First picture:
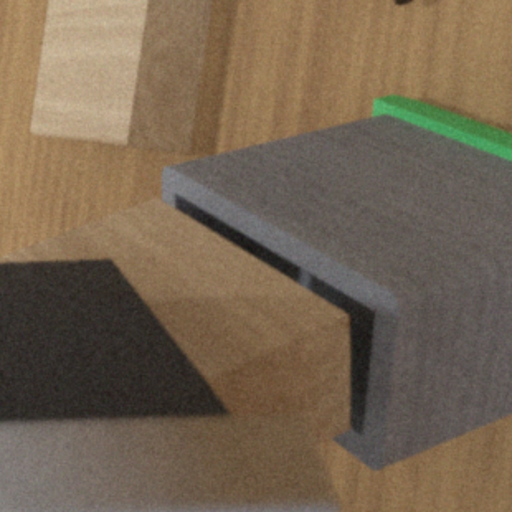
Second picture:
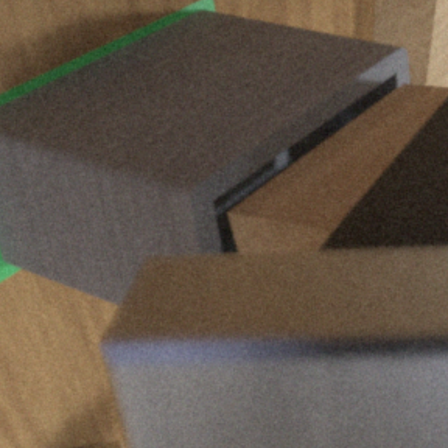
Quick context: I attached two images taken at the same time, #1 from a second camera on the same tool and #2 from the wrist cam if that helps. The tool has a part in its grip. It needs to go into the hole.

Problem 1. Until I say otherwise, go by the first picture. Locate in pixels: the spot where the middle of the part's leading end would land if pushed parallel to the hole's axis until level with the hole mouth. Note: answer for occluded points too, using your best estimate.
[260, 297]

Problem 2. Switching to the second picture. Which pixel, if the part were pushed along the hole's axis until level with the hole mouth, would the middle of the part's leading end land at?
[323, 188]

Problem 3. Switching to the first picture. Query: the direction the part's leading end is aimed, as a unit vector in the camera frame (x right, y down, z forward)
[0.87, -0.33, 0.36]

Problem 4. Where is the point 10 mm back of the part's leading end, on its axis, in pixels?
[198, 323]

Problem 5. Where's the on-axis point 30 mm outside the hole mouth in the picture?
[98, 355]

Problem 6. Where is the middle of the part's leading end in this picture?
[250, 300]

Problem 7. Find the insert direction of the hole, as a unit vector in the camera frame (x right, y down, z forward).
[0.88, -0.22, 0.41]

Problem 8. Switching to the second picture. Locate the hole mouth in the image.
[322, 182]

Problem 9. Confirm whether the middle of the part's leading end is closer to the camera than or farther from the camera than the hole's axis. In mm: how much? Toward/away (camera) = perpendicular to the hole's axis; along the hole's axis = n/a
farther, 0.8 mm

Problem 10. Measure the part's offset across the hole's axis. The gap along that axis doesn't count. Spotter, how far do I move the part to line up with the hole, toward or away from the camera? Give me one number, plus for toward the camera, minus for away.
+0.8 mm

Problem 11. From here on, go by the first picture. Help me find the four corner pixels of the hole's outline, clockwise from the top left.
[175, 192], [375, 311], [362, 437], [173, 298]

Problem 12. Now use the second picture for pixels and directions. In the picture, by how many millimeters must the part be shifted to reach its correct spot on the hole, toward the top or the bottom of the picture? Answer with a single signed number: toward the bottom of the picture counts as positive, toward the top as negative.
-0.9 mm

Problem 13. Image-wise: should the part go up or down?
Up

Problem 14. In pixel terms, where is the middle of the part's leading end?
[332, 191]

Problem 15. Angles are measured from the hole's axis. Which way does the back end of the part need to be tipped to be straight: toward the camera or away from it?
The back end needs to be tipped away from the camera.

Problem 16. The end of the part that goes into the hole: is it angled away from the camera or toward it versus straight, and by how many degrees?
Away from the camera, 4°

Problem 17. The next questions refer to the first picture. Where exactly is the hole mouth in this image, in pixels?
[260, 304]

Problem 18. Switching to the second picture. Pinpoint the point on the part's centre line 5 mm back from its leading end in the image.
[355, 194]

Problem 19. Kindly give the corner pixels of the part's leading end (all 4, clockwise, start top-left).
[228, 213], [397, 90], [413, 173], [255, 311]

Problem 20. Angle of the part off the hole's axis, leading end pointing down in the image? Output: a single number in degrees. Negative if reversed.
+5

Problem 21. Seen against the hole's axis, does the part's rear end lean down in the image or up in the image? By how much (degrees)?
up, 5 degrees

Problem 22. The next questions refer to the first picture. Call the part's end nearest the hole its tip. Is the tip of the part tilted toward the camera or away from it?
toward

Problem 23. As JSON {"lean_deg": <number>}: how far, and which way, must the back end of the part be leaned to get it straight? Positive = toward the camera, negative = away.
{"lean_deg": 4}
